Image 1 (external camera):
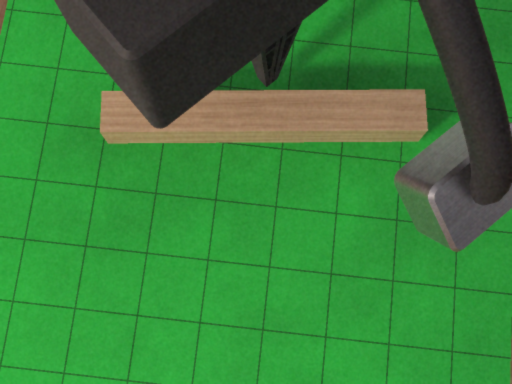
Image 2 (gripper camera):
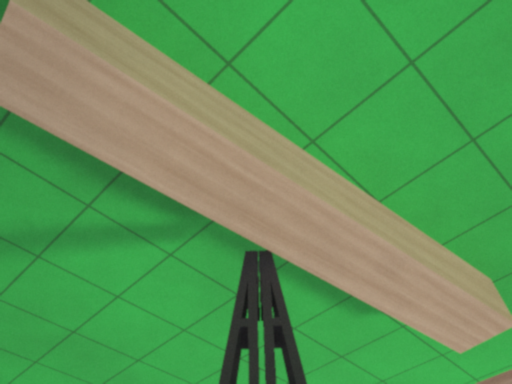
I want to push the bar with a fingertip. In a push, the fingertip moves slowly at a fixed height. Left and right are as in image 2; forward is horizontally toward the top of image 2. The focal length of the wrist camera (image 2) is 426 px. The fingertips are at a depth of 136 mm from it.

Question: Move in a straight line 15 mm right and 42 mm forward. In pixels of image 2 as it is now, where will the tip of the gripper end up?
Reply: (316, 147)

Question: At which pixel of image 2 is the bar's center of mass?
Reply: (307, 212)

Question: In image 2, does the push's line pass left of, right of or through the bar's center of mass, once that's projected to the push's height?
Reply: Left of it

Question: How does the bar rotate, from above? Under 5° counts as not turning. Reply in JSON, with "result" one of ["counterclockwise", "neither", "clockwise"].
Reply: {"result": "clockwise"}
